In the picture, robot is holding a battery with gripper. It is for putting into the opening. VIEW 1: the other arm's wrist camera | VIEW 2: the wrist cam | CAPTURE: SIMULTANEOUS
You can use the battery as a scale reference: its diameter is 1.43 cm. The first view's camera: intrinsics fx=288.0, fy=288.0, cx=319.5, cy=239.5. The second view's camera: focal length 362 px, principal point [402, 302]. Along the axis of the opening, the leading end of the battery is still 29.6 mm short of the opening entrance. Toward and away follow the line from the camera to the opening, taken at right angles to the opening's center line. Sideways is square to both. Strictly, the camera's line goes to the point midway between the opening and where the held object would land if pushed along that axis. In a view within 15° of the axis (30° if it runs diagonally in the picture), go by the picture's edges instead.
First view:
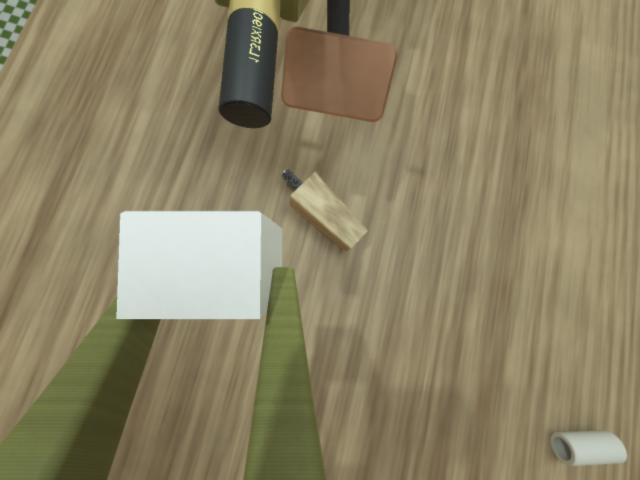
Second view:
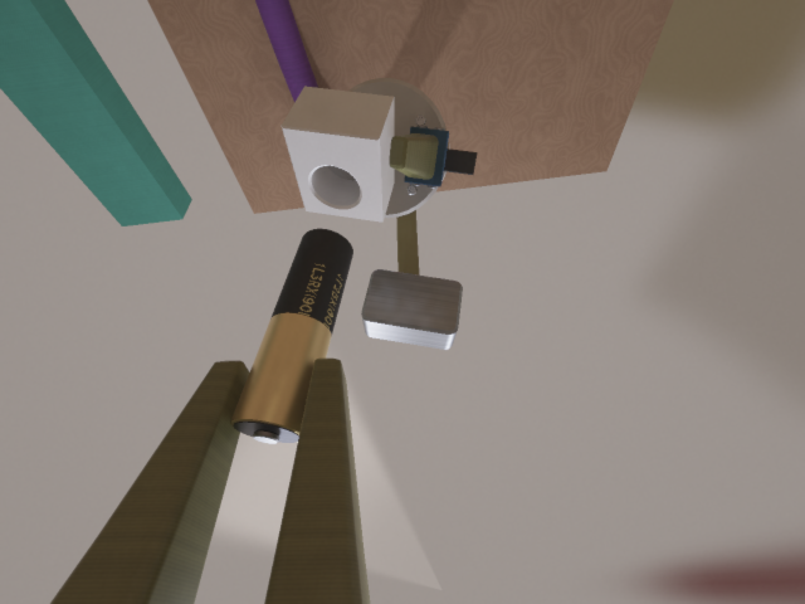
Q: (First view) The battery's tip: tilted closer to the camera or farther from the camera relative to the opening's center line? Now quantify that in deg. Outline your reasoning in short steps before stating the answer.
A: Tip at [245, 116]
30 mm back along its center line: [254, 19]
If it were straight, that would be at [246, 13]
The difference has a component of 3.4 px farther from the camera
At about 2.76 px/mm, that's 3.4 / 2.76 = 1.2 mm
Its rear end leans asin(1.2 / 30) = 2° that way, so its tip points closer to the camera
=> Closer, 2 degrees
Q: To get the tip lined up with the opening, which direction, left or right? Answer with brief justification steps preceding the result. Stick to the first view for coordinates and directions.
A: Tip at [245, 116], opening at [209, 219]
Gap along the axis ≈ 29.6 mm
Pushed straight in, it lands at [243, 222]
Its miss has a component of 34.7 px right
Scale that way ≈ 4.01 px/mm
Offset = 34.7 / 4.01 = 8.7 mm
=> Left
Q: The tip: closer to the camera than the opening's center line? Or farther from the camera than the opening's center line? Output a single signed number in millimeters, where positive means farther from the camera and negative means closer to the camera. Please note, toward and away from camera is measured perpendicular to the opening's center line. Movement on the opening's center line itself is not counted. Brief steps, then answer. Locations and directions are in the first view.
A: The first view: tip at [245, 116], opening at [209, 219]
The second view: tip at [327, 247], opening at [335, 188]
Let g be the gap along the axis, d the offset away from the first view's camera, and s the offset to the right in the first view
s ≈ 8.7 mm
In the first view it looks 29.0 mm out along the axis: 0.99 g - 0.12 d + 0.01 s = 29.0
In the second view it looks 3.9 mm across the axis (right is positive): -0.67 d + 0.74 s = 3.9
Solving: g = 29.7 mm, d = 3.8 mm
=> +3.8
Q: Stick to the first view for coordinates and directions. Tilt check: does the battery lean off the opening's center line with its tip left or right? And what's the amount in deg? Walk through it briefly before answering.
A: Tip at [245, 116]
30 mm back along its center line: [254, 19]
If it were straight, that would be at [246, 13]
The difference has a component of 8.2 px right
At about 3.67 px/mm, that's 8.2 / 3.67 = 2.2 mm
Its rear end leans asin(2.2 / 30) = 4° that way, so its tip points left
=> Left, 4 degrees
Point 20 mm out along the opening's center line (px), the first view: [210, 141]
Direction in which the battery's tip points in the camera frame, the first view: [-0.06, 0.99, -0.12]
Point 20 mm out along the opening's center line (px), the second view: [317, 233]
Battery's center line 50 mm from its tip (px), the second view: [267, 433]
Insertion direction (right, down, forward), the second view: [0.17, -0.84, 0.52]
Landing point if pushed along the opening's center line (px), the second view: [354, 176]
